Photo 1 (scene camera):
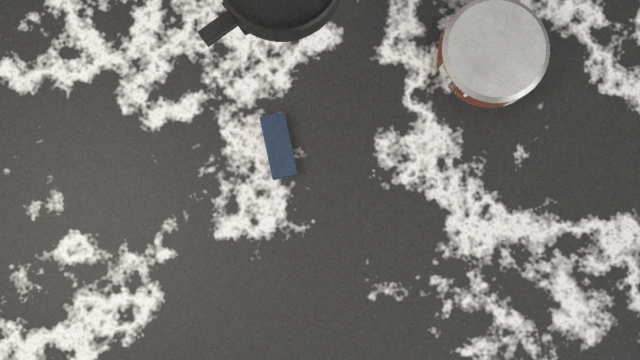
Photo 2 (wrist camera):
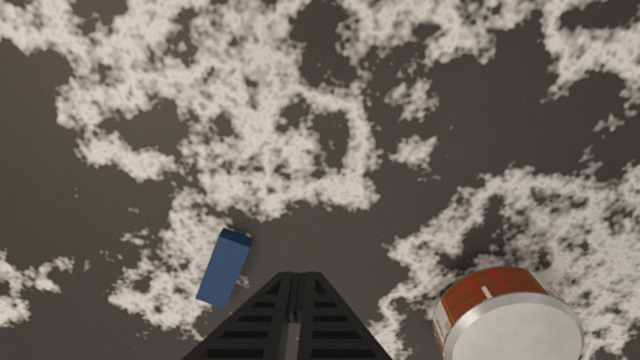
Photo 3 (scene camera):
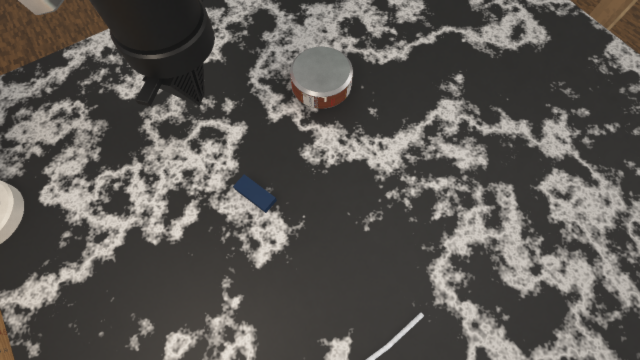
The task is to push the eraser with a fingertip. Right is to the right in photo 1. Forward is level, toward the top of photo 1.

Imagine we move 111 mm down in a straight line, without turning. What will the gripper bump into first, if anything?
The table
